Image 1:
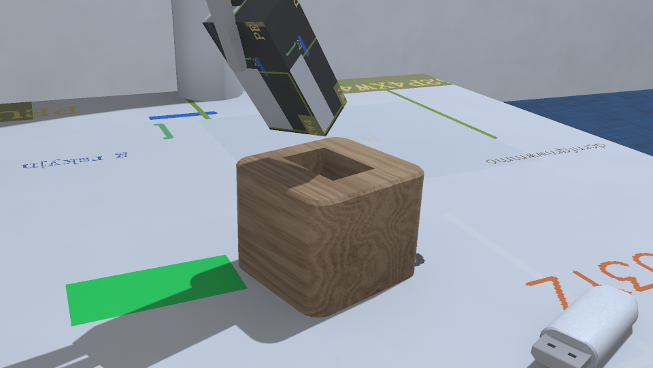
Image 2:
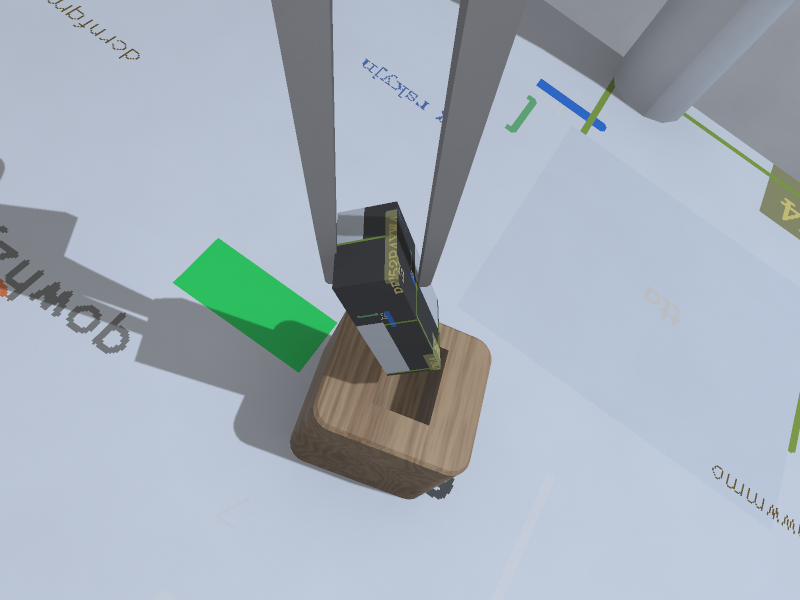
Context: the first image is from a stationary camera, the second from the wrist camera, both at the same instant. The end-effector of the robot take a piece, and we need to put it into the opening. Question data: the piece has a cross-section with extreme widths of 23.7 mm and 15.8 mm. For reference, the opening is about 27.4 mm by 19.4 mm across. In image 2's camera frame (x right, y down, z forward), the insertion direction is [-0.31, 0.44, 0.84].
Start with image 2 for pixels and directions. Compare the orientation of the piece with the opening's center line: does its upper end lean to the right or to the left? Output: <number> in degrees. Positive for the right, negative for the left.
-34

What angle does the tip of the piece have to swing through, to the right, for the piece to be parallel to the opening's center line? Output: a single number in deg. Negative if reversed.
-34

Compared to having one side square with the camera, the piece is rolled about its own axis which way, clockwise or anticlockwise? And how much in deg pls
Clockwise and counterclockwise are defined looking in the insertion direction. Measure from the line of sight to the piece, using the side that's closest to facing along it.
clockwise, 22°

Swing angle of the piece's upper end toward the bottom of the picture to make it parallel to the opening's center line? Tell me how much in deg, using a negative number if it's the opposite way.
6

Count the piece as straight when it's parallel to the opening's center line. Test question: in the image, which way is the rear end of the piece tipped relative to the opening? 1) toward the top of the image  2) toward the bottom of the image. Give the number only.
1

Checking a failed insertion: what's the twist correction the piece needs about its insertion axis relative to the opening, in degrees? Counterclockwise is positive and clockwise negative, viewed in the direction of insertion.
-16°

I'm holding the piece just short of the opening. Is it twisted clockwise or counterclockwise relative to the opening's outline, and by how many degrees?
Counterclockwise, 16 degrees.

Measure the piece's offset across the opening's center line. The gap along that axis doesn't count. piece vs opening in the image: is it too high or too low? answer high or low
high
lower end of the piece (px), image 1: (308, 115)
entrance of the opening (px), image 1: (328, 162)
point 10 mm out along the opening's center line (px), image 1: (329, 135)
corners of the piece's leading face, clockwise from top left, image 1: (292, 97), (347, 101), (325, 136), (270, 129)
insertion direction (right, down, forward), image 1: [-0.03, 0.93, 0.38]
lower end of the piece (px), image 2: (413, 337)
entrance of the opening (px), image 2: (411, 375)
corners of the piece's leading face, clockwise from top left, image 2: (388, 307), (438, 300), (440, 369), (387, 375)
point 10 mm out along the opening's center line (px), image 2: (422, 364)
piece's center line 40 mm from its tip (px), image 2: (372, 257)
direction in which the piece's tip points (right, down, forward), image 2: [0.27, 0.54, 0.80]
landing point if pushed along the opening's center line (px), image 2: (395, 358)
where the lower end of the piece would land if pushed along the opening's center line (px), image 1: (307, 163)

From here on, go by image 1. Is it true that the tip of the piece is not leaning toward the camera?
Yes
